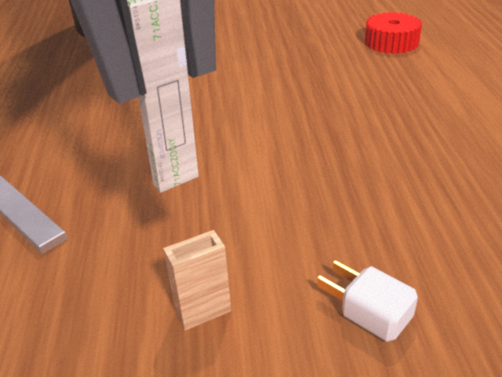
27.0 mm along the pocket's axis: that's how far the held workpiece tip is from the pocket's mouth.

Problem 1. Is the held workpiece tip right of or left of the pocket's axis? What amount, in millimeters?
Left, 3.2 mm

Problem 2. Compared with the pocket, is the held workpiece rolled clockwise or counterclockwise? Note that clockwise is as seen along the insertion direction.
Counterclockwise

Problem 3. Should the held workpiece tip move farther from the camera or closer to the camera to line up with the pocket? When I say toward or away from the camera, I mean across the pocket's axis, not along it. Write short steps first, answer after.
Tip at (176, 182), pocket at (194, 247)
Gap along the axis ≈ 27.0 mm
Pushed straight in, it lands at (184, 230)
Its miss has a component of 18.5 px farther from the camera
Scale that way ≈ 1.56 px/mm
Offset = 18.5 / 1.56 = 11.9 mm
Answer: Closer

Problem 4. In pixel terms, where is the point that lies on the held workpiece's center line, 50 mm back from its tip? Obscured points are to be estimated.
(161, 74)

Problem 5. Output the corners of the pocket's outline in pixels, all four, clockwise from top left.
(171, 249), (210, 235), (216, 244), (176, 260)

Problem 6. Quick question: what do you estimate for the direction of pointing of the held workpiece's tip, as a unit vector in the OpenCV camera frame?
[0.03, 0.78, 0.63]
